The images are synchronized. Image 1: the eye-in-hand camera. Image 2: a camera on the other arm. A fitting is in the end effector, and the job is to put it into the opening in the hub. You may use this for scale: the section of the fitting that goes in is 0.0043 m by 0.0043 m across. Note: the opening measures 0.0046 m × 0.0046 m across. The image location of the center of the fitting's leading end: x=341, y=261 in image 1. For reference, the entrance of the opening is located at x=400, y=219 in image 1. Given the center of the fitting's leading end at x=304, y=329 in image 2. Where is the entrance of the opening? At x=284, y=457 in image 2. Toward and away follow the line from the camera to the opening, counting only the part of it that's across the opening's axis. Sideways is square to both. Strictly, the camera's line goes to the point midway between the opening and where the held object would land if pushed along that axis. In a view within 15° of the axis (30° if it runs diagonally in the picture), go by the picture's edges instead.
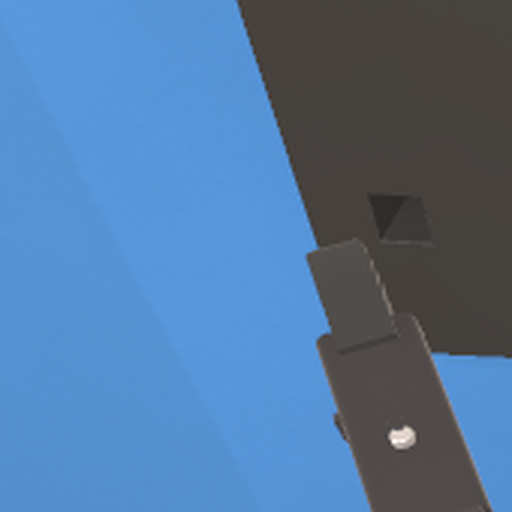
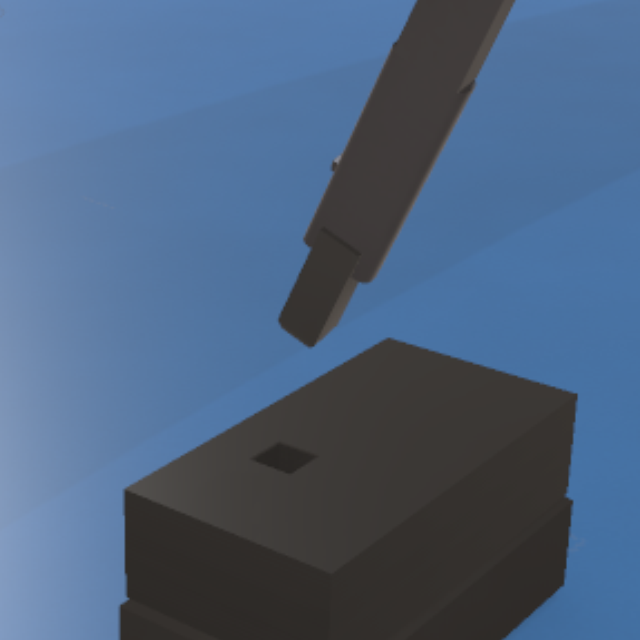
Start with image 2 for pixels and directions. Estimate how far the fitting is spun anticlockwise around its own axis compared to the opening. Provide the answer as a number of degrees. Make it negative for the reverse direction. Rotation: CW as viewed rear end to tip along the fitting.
6
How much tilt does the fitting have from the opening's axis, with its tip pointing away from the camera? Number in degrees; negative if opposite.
22
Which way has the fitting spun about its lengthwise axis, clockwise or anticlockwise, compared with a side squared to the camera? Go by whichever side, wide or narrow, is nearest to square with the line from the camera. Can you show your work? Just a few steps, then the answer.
Across its tip, its midline runs from x=290, y=319 to x=317, y=339
Square to the camera, that would run from x=288, y=322 to x=319, y=337
So it's rolled about 15° clockwise
Final answer: clockwise
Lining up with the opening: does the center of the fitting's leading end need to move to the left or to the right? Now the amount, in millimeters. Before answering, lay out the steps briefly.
Tip at x=304, y=329, opening at x=284, y=457
Gap along the axis ≈ 12.5 mm
Pushed straight in, it lands at x=300, y=445
Its miss has a component of 15.8 px to the right
Scale that way ≈ 10.22 px/mm
Offset = 15.8 / 10.22 = 1.5 mm
Final answer: left, 1.5 mm
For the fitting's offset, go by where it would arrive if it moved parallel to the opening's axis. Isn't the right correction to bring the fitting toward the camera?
Yes
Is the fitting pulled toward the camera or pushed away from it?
pushed
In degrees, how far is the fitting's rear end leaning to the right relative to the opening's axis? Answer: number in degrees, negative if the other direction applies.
18
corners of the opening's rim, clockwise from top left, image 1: x=366, y=194, x=421, y=198, x=433, y=244, x=380, y=240
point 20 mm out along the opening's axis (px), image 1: x=324, y=344
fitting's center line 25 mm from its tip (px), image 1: x=414, y=461
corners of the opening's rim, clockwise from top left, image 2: x=251, y=459, x=279, y=442, x=317, y=455, x=289, y=473
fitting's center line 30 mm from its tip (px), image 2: x=421, y=91
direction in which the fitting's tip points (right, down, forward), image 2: [-0.27, 0.67, 0.69]
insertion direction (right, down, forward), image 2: [0.00, 0.92, 0.39]
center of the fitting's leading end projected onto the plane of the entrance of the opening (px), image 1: x=388, y=188
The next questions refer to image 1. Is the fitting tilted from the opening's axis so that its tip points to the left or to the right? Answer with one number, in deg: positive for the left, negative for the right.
26
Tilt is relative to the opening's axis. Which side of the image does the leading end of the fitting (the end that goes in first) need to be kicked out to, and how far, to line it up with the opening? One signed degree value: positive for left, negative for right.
-26°
